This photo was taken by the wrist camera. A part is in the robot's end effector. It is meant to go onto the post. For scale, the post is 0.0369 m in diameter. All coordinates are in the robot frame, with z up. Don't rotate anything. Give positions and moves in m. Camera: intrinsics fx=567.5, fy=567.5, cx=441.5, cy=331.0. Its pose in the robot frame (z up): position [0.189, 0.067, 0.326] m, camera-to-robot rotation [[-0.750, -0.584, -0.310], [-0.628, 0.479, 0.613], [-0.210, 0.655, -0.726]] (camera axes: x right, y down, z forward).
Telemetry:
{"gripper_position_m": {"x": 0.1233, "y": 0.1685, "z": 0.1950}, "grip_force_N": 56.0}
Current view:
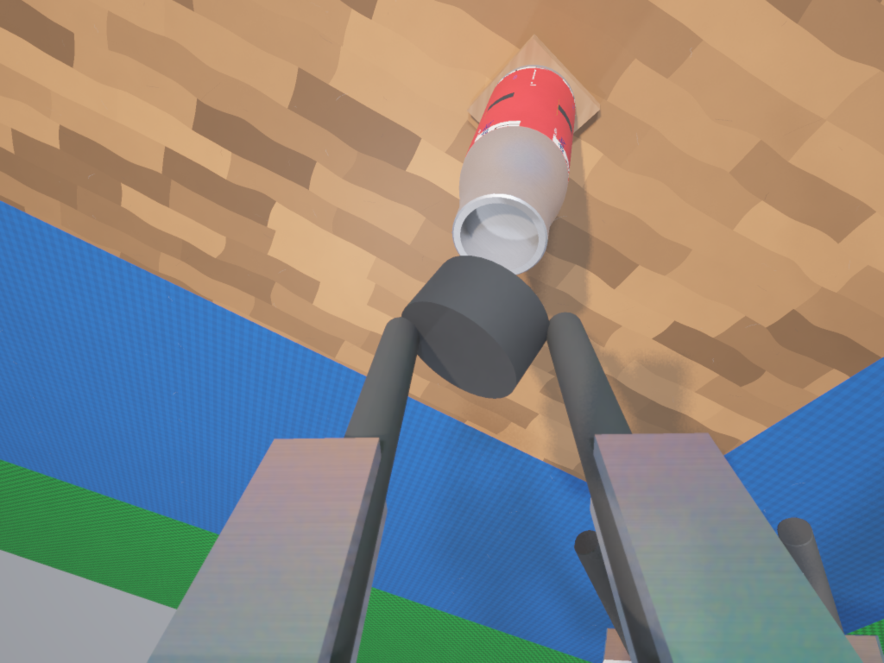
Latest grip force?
56.0 N
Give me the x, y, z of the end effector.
{"x": 0.1233, "y": 0.1685, "z": 0.1950}
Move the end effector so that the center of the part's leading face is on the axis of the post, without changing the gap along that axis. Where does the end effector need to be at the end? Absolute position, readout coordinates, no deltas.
{"x": 0.1244, "y": 0.1728, "z": 0.1950}
